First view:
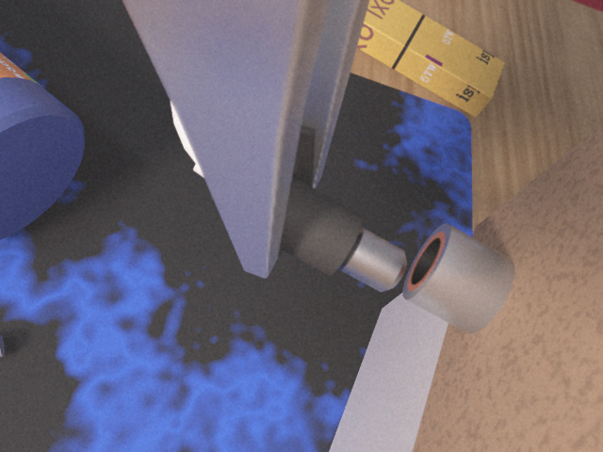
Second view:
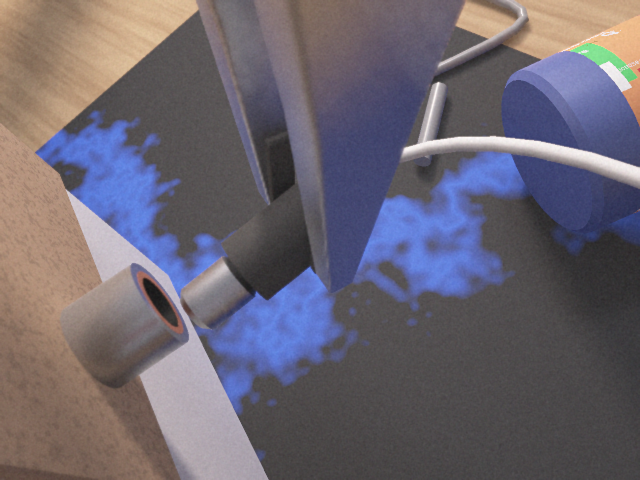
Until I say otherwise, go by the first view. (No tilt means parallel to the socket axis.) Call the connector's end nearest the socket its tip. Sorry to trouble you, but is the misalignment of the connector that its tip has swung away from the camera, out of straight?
Yes

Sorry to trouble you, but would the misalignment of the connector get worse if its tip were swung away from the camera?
Yes

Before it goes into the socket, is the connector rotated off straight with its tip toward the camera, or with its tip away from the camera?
It's rotated with its tip away from the camera.

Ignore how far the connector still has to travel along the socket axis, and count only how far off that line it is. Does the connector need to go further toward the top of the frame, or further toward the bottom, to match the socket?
Further toward the top

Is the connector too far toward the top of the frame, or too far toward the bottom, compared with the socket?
Too far toward the bottom

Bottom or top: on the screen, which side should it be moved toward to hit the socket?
top

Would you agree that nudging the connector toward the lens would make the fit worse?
No

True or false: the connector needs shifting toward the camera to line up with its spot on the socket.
True

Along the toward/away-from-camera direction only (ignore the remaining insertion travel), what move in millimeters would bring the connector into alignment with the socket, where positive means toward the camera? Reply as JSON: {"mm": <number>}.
{"mm": 8}
